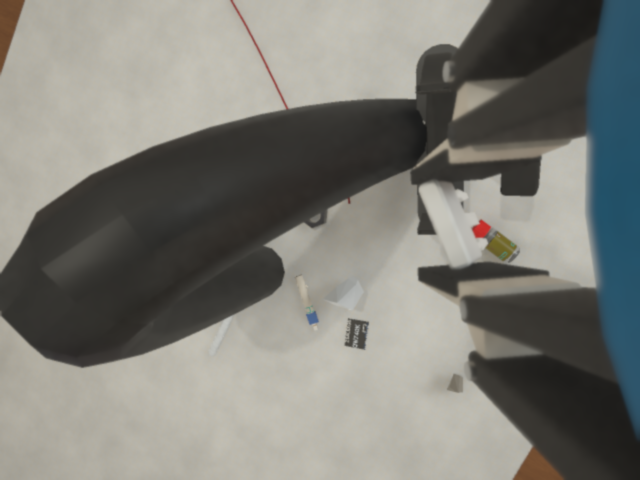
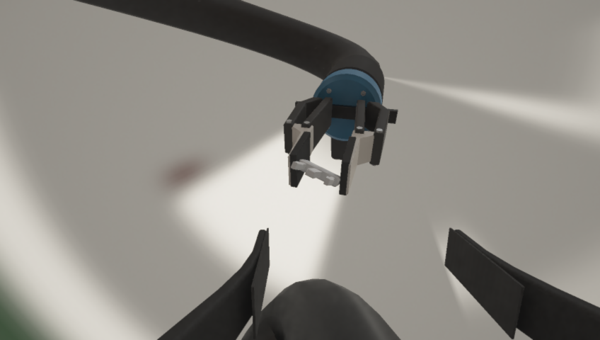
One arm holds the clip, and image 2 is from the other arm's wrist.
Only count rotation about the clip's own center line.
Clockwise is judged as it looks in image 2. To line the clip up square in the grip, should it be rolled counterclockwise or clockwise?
counterclockwise
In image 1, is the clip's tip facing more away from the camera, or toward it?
away
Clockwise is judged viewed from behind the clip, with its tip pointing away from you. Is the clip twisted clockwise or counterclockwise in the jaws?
counterclockwise
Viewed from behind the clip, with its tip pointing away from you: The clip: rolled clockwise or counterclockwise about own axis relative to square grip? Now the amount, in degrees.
18.0° counterclockwise
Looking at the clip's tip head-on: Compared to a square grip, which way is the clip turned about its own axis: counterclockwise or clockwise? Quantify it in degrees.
18.0° clockwise
